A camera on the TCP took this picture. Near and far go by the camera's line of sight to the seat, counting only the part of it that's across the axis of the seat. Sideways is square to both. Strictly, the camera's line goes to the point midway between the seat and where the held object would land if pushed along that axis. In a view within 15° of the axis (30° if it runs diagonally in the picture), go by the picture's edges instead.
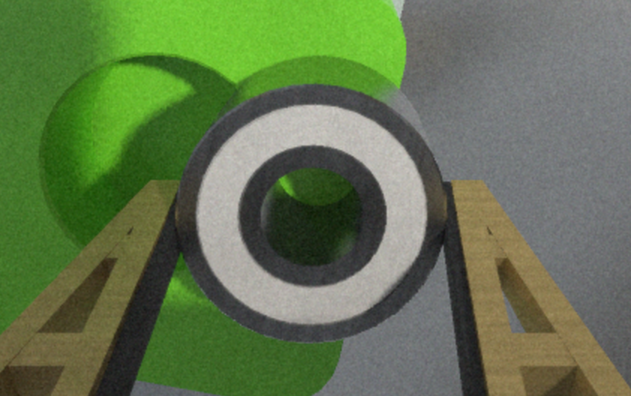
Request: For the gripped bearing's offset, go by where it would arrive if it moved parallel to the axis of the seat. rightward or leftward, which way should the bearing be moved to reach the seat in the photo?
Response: leftward
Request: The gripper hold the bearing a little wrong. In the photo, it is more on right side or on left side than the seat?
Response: Right side
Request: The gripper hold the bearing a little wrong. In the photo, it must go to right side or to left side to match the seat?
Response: Left side
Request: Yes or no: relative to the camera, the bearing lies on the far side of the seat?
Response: No
